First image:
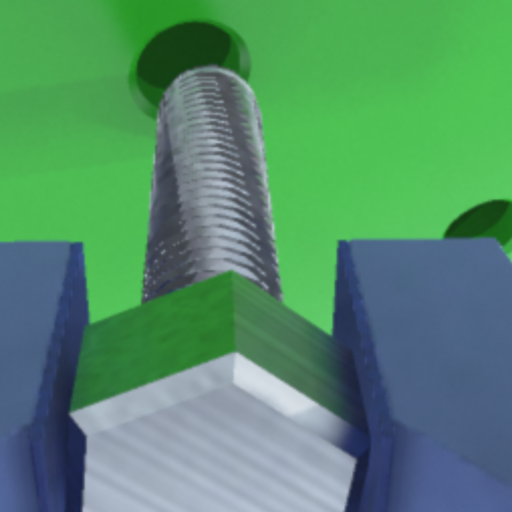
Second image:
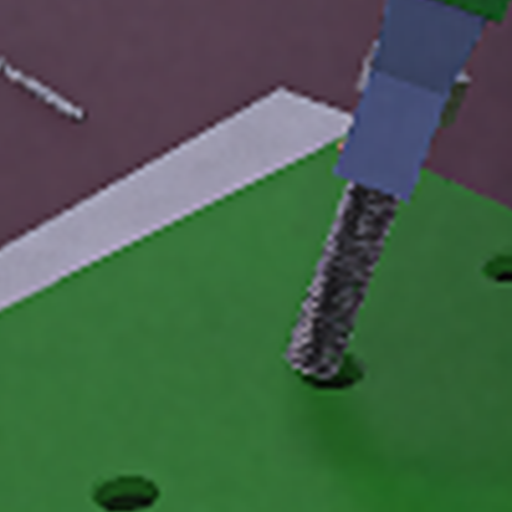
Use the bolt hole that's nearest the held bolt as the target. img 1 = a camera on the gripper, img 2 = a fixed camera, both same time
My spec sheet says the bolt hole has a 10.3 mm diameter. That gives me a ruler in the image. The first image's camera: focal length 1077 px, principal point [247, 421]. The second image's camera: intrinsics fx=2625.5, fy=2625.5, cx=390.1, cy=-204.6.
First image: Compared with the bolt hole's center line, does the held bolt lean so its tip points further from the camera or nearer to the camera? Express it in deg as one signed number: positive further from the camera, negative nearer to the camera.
+22
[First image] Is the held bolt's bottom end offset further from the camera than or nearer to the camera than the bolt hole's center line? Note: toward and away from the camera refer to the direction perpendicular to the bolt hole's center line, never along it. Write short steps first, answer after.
The first image: tip at [209, 115], bolt hole at [190, 74]
The second image: tip at [310, 364], bolt hole at [331, 370]
Let g be the gap along the axis, d the offset away from the first image's camera, and s the offset to the right in the first image
s ≈ 0.4 mm
In the first image it looks 4.1 mm out along the axis: 0.62 g + 0.78 d = 4.1
In the second image it looks 1.1 mm out along the axis: 0.83 g - 0.07 d - 0.55 s = 1.1
Solving: g = 1.9 mm, d = 3.7 mm
So: Further
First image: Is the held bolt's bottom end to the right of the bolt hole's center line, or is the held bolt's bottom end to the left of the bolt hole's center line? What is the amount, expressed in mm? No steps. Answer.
0.4 mm right
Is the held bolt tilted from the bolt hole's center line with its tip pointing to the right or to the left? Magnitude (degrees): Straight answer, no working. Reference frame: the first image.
7° right
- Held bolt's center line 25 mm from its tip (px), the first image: [211, 225]
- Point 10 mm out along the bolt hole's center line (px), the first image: [214, 142]
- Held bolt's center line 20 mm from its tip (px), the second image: [347, 262]
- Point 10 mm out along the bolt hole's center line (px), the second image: [329, 321]
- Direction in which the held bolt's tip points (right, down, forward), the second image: [-0.33, 0.93, 0.17]
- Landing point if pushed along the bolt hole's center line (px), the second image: [310, 374]
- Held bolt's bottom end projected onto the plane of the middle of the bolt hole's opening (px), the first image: [205, 102]
